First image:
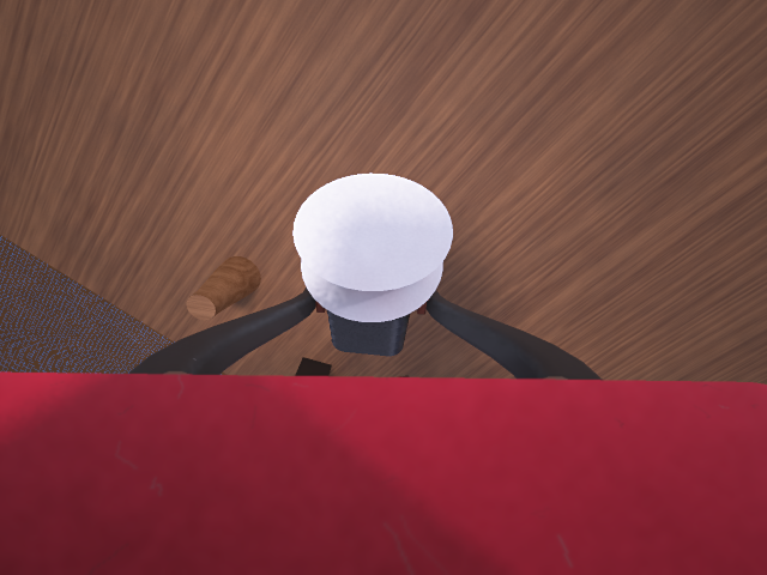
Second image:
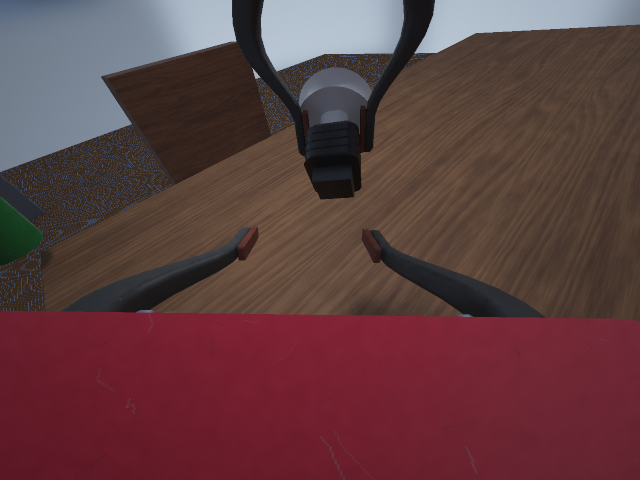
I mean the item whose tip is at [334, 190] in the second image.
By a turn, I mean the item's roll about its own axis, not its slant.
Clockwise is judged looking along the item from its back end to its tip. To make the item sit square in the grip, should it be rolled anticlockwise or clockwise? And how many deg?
Anticlockwise, 4.9°
